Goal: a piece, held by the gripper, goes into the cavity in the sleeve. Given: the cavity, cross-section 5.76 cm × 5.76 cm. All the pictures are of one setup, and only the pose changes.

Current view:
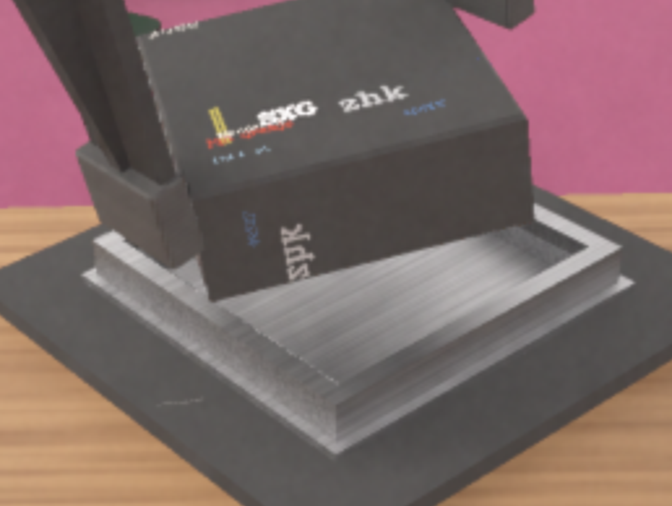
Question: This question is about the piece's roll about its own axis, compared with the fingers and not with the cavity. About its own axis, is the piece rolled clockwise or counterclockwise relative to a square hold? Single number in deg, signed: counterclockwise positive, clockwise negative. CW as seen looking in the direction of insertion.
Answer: -27.6
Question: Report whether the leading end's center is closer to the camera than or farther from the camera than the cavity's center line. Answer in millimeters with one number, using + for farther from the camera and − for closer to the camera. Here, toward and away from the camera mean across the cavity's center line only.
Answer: 0
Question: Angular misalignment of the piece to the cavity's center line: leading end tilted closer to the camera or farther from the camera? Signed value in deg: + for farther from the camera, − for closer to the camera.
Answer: 4.6
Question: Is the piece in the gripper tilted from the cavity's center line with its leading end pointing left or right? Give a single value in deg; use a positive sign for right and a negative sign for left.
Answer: 5.6
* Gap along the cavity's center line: 15 mm

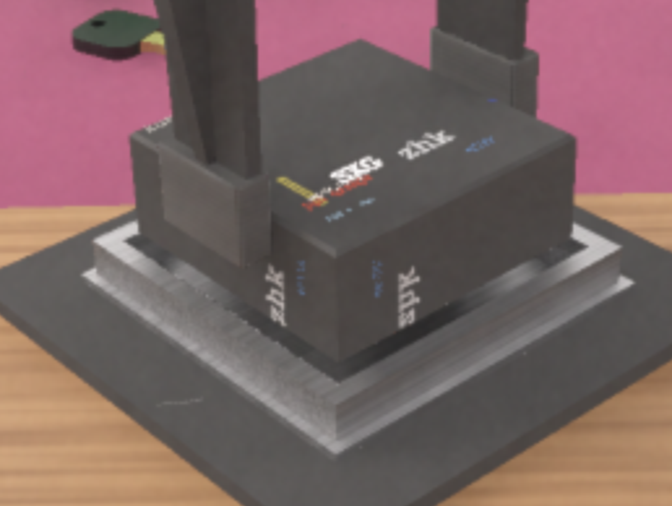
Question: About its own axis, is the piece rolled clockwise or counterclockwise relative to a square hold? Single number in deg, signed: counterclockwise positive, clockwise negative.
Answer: 0.0
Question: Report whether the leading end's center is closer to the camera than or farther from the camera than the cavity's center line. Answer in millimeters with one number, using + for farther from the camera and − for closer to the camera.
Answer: 0
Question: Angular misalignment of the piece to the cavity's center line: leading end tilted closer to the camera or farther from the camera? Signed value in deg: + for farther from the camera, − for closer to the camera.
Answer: 0.0
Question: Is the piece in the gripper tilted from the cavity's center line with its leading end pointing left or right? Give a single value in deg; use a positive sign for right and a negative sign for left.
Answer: 0.0
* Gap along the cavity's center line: 1 mm

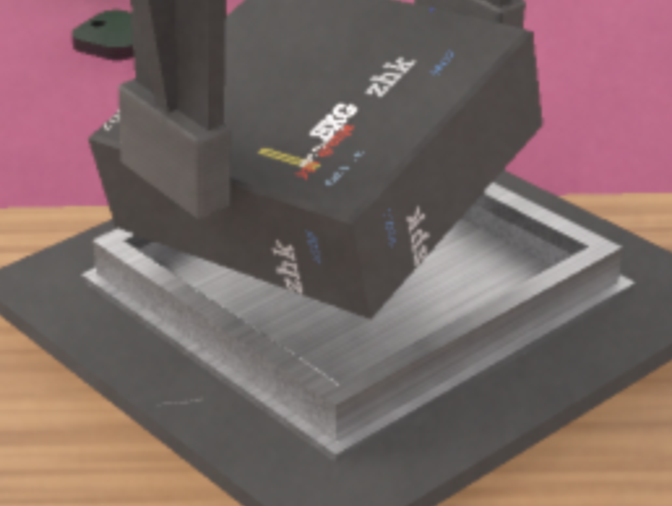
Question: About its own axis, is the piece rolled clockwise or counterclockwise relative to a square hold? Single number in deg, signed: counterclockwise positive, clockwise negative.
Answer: 13.2
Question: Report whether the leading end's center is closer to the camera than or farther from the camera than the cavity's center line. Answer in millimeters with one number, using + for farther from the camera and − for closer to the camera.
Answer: 2
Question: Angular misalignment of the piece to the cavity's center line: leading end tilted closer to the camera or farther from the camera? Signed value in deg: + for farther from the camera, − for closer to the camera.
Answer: 8.0
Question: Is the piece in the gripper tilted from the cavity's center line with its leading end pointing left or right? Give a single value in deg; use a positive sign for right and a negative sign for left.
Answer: 7.7
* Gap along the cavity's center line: 13 mm

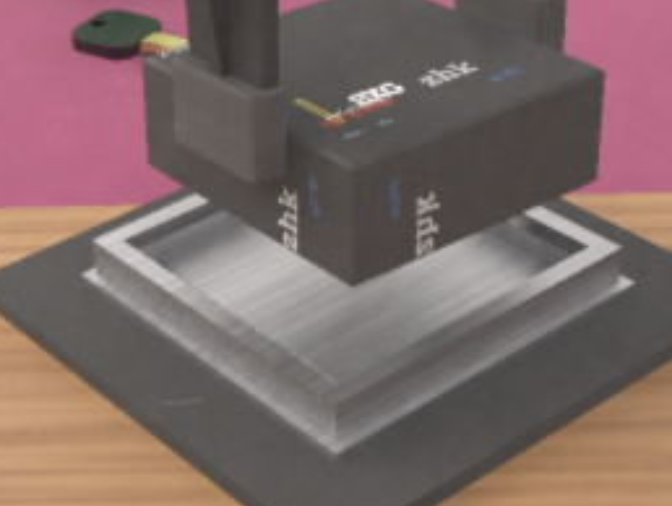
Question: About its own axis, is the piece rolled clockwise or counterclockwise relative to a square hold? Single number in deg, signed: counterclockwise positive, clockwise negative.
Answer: 0.0
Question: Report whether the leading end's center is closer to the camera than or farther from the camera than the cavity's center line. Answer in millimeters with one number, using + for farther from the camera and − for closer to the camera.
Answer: -3
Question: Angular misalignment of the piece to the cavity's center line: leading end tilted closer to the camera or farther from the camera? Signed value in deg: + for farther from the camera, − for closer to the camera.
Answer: -2.7
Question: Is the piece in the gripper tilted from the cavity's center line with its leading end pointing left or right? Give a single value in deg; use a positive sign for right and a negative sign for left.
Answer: -1.3
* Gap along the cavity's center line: 16 mm

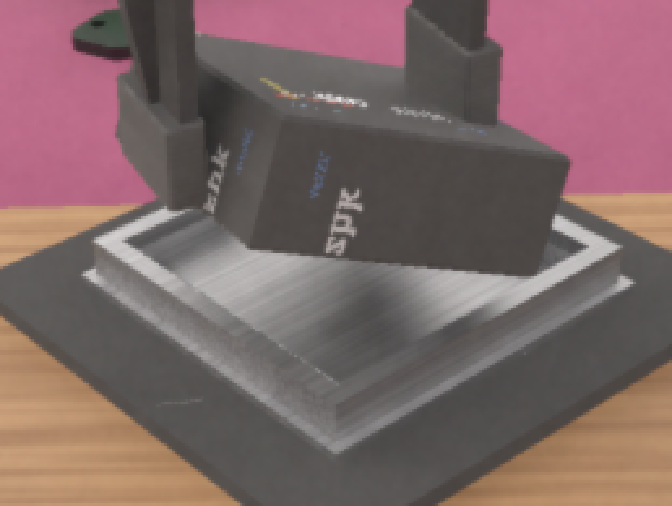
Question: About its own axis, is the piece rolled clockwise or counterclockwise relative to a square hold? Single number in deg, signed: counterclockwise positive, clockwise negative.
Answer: 1.4
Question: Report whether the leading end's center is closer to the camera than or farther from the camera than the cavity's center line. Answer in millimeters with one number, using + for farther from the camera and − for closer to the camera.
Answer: -10
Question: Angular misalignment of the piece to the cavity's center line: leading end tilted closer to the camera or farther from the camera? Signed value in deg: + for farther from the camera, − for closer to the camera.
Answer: -16.7
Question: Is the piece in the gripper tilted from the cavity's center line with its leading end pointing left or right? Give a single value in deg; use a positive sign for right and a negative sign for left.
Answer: -16.7
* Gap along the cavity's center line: 14 mm

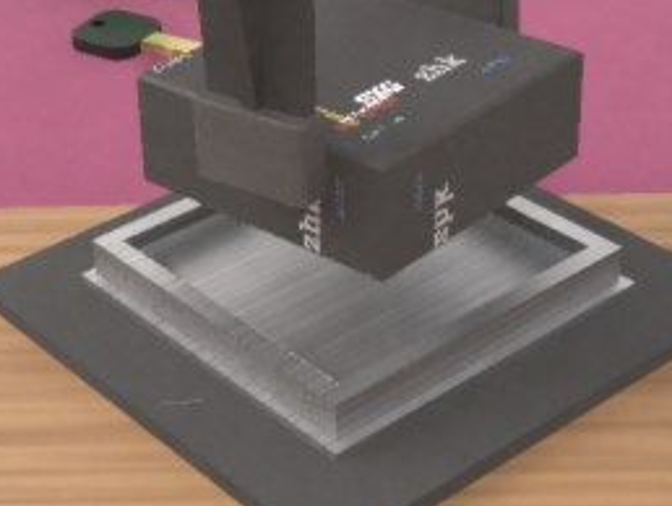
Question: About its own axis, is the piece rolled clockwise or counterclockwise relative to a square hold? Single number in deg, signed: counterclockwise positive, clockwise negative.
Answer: -7.3
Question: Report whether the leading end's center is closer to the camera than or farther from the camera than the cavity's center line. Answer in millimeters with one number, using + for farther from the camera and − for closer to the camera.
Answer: 6
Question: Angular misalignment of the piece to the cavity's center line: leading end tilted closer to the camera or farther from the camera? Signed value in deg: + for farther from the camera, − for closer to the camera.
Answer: -1.5
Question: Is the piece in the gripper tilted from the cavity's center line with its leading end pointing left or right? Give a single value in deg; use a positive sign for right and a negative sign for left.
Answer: -0.6
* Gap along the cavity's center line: 12 mm

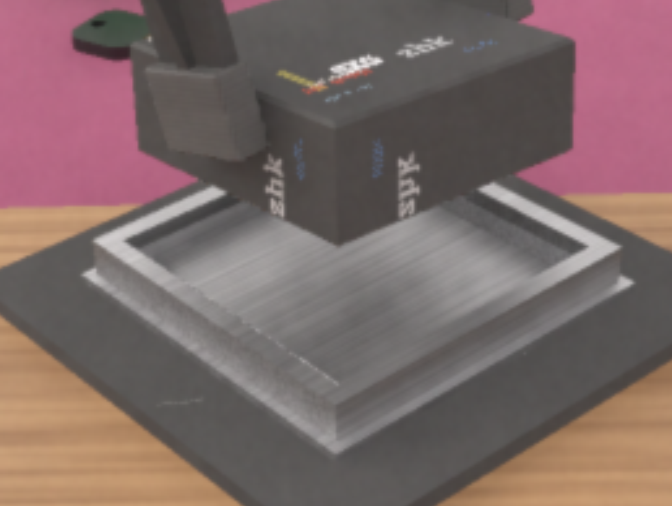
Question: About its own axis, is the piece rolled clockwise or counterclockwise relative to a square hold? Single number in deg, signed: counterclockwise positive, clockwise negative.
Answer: 0.0
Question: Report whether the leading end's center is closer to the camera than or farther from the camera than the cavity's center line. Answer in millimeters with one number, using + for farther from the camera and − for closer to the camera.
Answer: 8
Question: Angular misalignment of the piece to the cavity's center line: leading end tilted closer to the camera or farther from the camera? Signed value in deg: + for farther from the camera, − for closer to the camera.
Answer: -6.0
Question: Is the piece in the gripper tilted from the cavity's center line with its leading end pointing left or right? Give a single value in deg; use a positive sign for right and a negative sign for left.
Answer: 0.1
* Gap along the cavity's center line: 15 mm

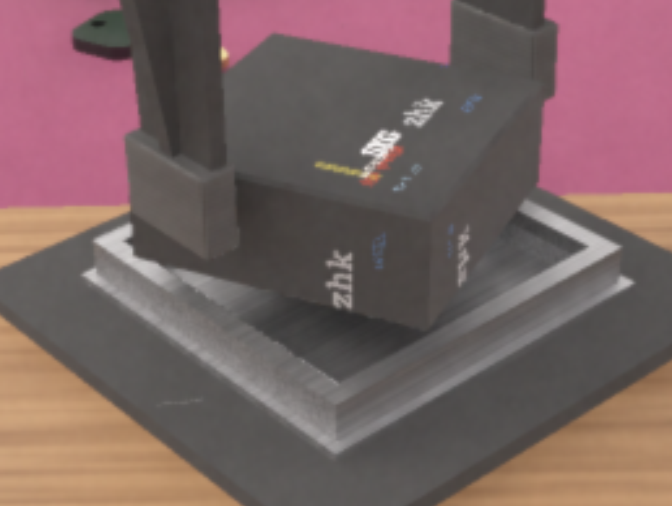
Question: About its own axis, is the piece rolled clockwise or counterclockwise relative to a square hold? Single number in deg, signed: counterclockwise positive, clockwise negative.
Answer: 24.2
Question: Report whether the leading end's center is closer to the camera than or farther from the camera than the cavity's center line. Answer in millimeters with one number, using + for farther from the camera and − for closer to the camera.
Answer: 2
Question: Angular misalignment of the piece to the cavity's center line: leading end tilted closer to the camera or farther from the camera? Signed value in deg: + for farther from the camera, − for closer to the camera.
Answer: -1.7
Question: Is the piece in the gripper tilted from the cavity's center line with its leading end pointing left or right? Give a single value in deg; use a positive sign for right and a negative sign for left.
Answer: -1.6
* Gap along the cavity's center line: 4 mm
